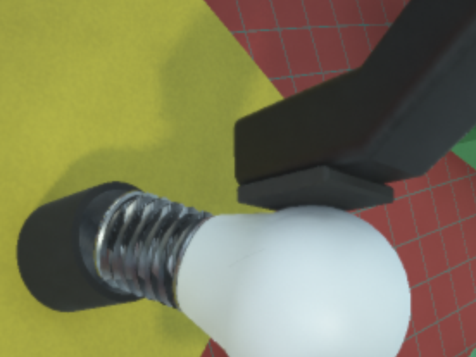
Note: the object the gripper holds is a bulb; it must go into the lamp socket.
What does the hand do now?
Swing the bulb's rear end 27° toward the top of the picture and 13° to the near side, pivoting on its leading end. Shift the bulb 0.6 mm toward the bottom of the picture and 2.4 mm to the far side. Then guide it straight in.
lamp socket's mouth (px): (122, 241)
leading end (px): (122, 236)
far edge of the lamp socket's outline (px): (161, 231)
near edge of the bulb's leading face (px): (92, 249)
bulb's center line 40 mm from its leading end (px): (389, 332)
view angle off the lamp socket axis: 38°
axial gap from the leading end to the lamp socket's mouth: 3.3 mm
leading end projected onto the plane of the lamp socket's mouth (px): (108, 240)
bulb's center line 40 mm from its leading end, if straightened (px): (352, 182)
